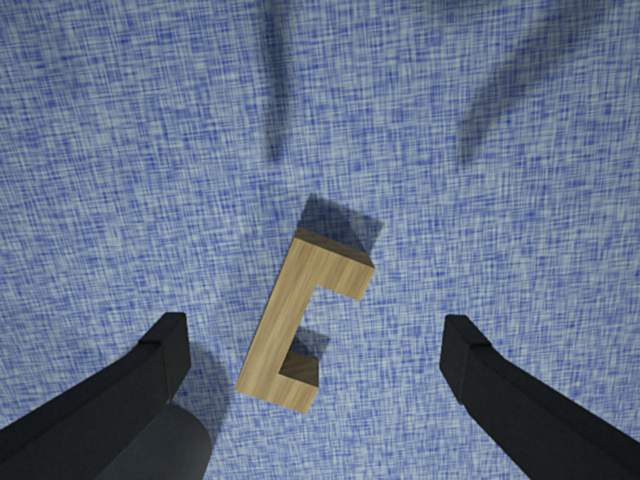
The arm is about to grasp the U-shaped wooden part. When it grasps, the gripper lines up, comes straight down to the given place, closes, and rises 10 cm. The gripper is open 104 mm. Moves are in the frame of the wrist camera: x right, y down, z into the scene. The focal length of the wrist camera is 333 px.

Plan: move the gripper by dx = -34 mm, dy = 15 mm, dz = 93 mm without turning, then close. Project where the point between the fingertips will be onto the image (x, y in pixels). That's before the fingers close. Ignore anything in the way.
(268, 322)

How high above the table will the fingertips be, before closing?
17 mm

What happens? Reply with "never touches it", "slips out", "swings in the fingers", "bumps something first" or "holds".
holds

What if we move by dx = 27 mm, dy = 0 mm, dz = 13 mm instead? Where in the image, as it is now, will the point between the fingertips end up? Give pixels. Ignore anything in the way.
(376, 332)

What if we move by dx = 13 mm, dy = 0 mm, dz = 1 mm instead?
(346, 340)
